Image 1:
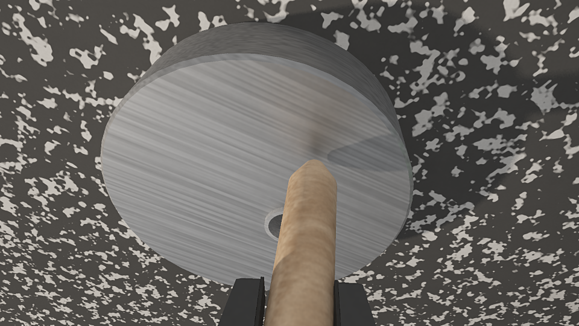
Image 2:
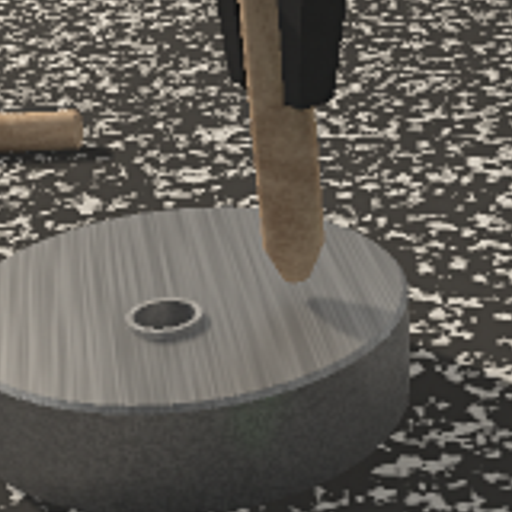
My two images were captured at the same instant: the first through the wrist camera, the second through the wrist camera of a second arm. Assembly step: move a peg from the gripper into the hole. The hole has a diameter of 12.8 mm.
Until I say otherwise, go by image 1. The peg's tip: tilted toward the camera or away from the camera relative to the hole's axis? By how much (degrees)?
toward, 1°
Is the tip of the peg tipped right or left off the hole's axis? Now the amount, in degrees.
right, 2°
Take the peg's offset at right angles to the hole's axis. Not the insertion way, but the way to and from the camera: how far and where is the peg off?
27.5 mm too close to the camera
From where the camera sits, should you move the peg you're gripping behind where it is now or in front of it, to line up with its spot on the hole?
Behind
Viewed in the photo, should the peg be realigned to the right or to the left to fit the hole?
Left
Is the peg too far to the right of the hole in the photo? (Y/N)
Y
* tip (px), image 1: x=314, y=167
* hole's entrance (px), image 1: x=288, y=227
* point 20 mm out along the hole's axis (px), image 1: x=282, y=281
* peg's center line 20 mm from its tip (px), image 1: x=308, y=222
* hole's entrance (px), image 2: x=164, y=314
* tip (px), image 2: x=296, y=277
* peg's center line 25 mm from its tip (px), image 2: x=286, y=159
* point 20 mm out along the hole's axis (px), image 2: x=154, y=222
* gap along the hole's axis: 2.2 mm
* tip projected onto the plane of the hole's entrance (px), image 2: x=296, y=286
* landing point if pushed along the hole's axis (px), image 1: x=314, y=162
